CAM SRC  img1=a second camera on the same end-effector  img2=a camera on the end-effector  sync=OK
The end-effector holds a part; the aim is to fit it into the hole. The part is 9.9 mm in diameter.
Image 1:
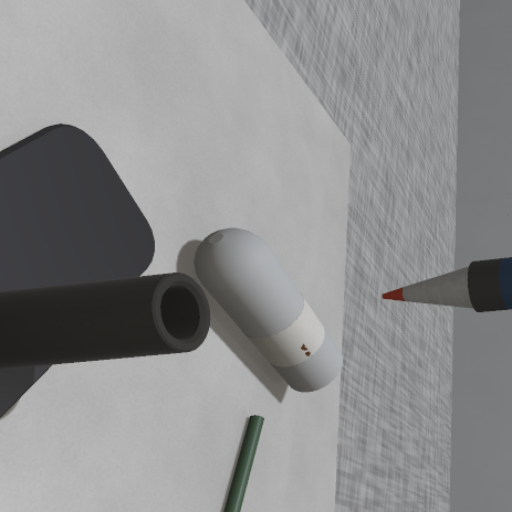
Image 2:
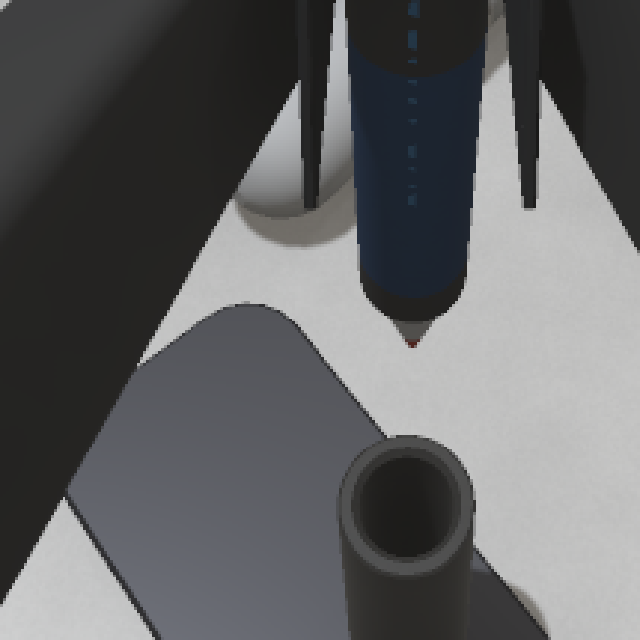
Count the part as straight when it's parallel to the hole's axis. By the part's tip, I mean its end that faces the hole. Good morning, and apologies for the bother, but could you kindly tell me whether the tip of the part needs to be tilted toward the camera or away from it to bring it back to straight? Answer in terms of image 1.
Toward
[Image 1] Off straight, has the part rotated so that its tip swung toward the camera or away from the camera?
Away from the camera
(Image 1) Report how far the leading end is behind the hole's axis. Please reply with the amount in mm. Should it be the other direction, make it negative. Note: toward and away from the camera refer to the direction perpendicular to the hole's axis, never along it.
-0.4
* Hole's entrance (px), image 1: x=184, y=312
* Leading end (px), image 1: x=383, y=296
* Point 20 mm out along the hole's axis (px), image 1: x=274, y=303
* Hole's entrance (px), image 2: x=406, y=503
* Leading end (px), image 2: x=412, y=343
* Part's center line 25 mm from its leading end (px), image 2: x=413, y=245
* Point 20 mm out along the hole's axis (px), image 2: x=405, y=434
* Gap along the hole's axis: 43.1 mm
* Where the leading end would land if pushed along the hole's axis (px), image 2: x=413, y=506
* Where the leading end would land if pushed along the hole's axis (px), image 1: x=183, y=316
